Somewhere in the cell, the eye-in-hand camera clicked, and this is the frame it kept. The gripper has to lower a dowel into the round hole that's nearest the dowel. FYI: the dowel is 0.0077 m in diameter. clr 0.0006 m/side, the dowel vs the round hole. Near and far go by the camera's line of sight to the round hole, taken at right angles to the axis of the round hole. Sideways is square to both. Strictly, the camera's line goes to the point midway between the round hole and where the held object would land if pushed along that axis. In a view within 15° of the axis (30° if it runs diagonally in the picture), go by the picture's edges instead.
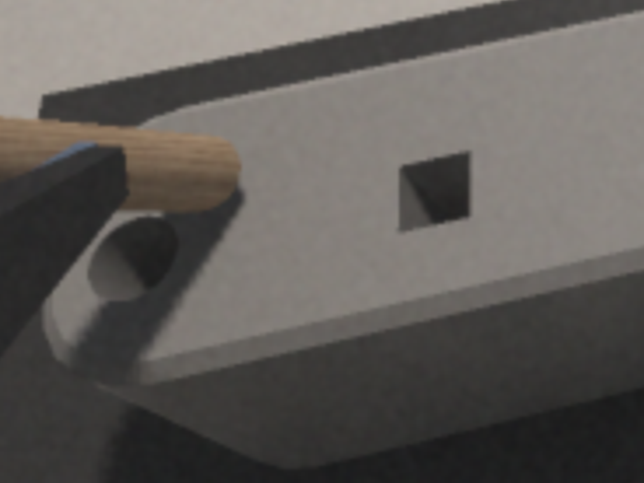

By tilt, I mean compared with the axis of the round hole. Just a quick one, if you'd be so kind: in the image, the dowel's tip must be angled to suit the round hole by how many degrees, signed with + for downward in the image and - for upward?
+17°
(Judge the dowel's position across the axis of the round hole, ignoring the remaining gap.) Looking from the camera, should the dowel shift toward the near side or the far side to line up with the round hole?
Far side
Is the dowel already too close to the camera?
Yes
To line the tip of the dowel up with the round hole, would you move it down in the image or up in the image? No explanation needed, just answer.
down
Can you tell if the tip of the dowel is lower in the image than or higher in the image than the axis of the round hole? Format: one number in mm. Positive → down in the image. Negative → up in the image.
-10.1
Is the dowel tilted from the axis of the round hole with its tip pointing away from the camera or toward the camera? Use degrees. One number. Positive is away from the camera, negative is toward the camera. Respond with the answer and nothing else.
11
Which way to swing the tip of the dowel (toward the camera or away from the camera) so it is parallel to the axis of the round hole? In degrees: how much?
11° toward
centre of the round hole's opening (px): (133, 258)
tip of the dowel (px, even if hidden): (206, 173)
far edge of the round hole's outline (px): (104, 237)
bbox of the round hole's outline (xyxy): [87, 216, 178, 301]
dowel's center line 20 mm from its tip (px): (88, 168)
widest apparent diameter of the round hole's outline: 103 px
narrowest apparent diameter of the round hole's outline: 70 px
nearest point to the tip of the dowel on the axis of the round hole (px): (113, 245)
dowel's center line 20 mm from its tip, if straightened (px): (106, 93)
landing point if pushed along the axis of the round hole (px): (223, 186)
